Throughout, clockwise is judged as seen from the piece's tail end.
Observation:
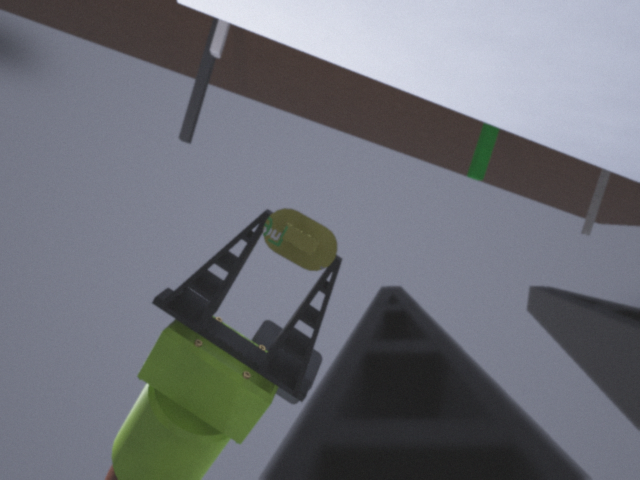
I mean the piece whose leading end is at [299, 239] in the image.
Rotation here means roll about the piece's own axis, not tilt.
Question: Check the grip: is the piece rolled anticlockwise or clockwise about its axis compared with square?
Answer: Clockwise
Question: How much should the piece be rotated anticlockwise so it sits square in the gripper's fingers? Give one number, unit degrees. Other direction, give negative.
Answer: 4
